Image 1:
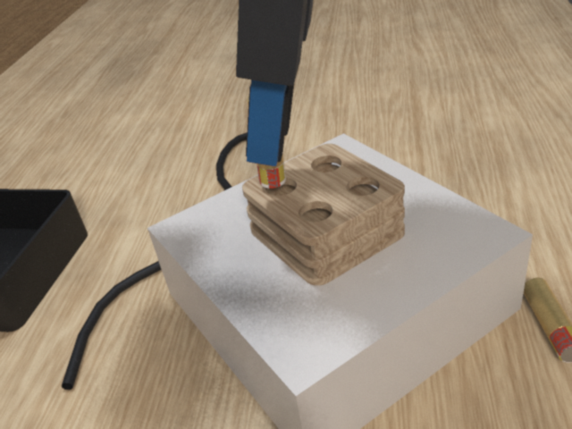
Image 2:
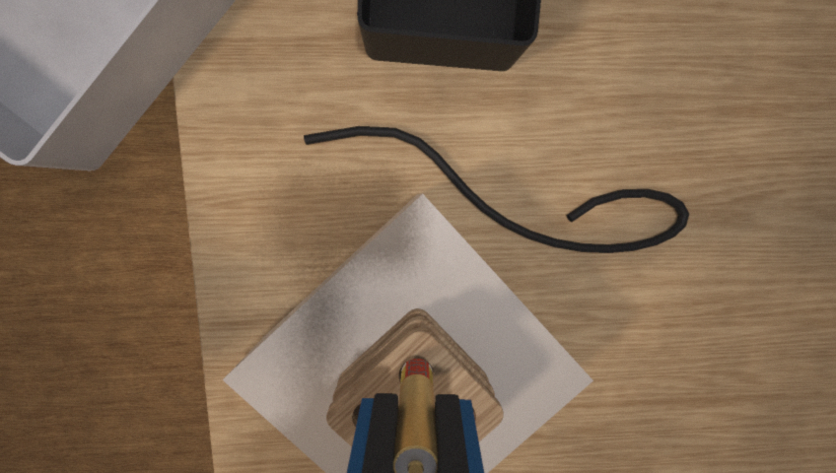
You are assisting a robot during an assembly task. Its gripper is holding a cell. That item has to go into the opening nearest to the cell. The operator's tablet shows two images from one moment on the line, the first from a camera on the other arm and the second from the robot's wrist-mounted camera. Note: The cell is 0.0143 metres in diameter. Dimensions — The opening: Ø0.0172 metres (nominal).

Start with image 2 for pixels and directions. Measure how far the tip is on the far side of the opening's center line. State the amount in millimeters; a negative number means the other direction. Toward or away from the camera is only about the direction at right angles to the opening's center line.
-4
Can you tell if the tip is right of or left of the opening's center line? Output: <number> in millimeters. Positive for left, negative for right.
0
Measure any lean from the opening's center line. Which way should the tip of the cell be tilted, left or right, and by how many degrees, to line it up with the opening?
Left, 3.5 degrees
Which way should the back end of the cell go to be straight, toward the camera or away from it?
Toward the camera, by 2.4°.
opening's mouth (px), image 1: (281, 186)
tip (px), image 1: (272, 180)
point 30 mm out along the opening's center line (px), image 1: (273, 137)
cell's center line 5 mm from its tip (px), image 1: (271, 172)
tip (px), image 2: (416, 372)
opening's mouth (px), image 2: (416, 375)
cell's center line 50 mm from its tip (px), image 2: (415, 466)
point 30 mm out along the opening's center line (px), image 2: (420, 418)
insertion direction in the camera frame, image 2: [-0.05, -0.11, 0.99]
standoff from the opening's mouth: 4 mm
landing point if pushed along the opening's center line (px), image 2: (416, 367)
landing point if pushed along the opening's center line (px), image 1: (273, 186)
